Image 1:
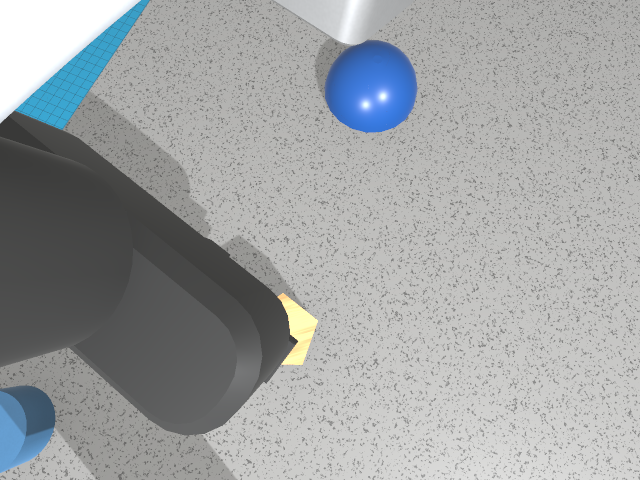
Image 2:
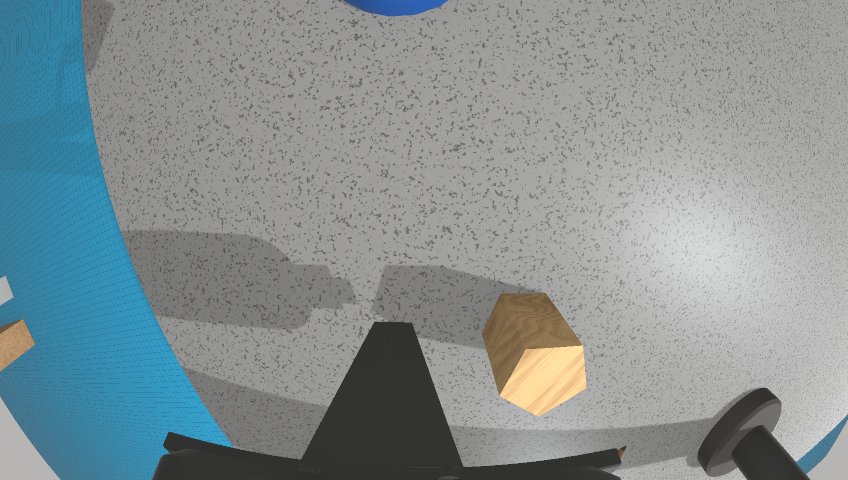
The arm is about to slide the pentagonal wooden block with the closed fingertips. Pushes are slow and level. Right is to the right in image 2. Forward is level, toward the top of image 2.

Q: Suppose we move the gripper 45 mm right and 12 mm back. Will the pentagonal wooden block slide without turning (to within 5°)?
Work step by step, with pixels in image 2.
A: The push goes from (393, 330) to (505, 354).
In image 2, it goes mostly right.
The center of mass is at (532, 348).
The push's line passes below the center of mass.
Pushing right, below the center of mass, turns it counterclockwise.
Answer: No
